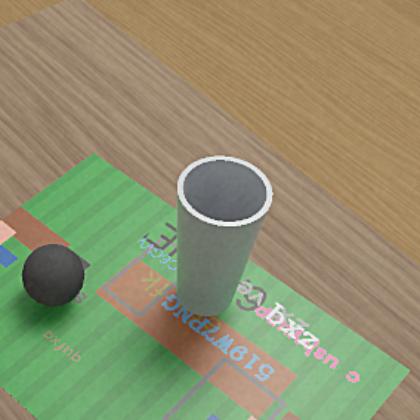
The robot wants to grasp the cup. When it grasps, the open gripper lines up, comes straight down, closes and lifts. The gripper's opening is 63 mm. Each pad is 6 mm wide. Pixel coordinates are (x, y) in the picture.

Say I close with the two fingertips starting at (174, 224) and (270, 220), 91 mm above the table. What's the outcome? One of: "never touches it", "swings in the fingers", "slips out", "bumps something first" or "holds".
holds
